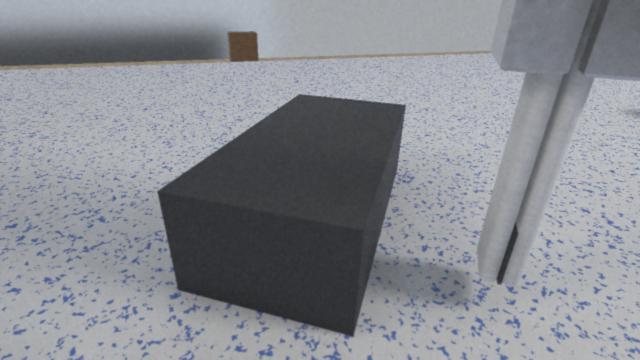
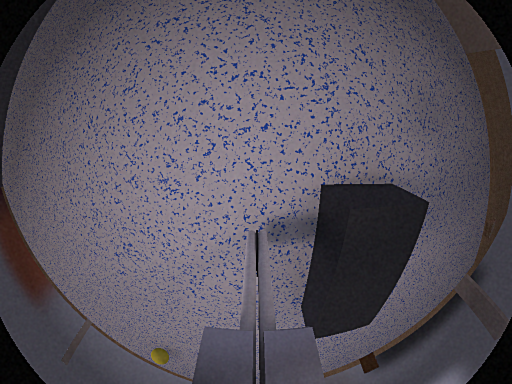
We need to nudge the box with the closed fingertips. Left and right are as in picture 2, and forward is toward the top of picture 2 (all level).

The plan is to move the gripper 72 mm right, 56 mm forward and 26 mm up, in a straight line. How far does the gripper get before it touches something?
About 52 mm

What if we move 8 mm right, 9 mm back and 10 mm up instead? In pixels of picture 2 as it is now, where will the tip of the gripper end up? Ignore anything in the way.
(269, 261)

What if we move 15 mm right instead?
(278, 243)

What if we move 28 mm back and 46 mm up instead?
(257, 322)
